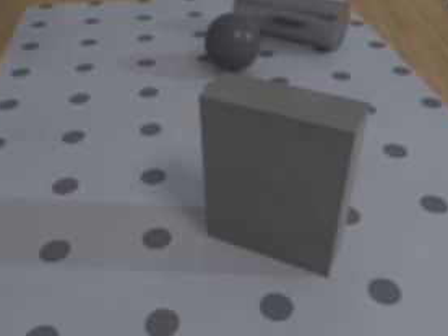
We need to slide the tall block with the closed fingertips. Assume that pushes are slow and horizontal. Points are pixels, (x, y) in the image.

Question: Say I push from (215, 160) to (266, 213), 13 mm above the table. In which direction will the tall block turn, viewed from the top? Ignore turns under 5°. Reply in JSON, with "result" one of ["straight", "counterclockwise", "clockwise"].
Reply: {"result": "counterclockwise"}
